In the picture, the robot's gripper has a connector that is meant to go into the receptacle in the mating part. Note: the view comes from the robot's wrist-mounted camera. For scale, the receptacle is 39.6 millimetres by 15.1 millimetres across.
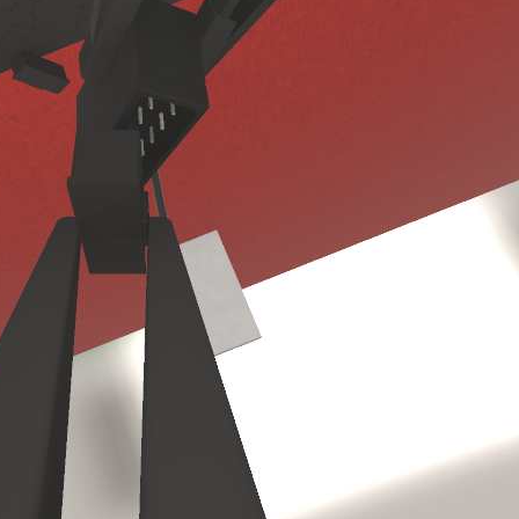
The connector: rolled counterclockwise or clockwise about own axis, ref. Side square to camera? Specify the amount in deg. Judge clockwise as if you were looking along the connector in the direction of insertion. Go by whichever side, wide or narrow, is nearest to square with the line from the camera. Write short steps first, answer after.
Across its leading end, its midline runs from (86, 180) to (143, 180)
Square to the camera, that would run from (85, 178) to (143, 182)
So it's rolled about 7° counterclockwise
Final answer: Counterclockwise, 7°
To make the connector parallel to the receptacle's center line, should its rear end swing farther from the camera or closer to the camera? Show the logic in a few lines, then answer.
Leading end at (114, 180)
10 mm back along its center line: (112, 213)
If it were straight, that would be at (116, 215)
The difference has a component of 1.1 px closer to the camera
At about 2.05 px/mm, that's 1.1 / 2.05 = 0.5 mm
Its rear end leans asin(0.5 / 10) = 3° that way, so its leading end points farther from the camera
Final answer: Farther
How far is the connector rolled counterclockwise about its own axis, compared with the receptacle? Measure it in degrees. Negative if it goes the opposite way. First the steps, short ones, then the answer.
Across its leading end, its midline runs from (86, 180) to (143, 180)
Matched to the receptacle, that would run from (87, 172) to (140, 188)
So it's rolled about 27° counterclockwise
Final answer: 27
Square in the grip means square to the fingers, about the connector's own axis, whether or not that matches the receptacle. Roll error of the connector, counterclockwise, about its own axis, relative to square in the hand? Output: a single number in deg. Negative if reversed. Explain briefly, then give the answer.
Across its leading end, its midline runs from (86, 180) to (143, 180)
Square in the fingers, that would run from (86, 180) to (143, 180)
So it's rolled about 0°
Final answer: 0
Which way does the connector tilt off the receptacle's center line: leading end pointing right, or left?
Right
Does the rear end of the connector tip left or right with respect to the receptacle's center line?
Left
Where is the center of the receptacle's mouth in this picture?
(137, 150)
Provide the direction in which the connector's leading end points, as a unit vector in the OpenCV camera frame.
[0.00, -0.84, 0.55]
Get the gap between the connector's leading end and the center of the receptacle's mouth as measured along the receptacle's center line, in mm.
8.9 mm
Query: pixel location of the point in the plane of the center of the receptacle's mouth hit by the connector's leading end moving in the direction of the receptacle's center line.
(113, 152)
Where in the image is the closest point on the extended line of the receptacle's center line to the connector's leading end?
(138, 179)
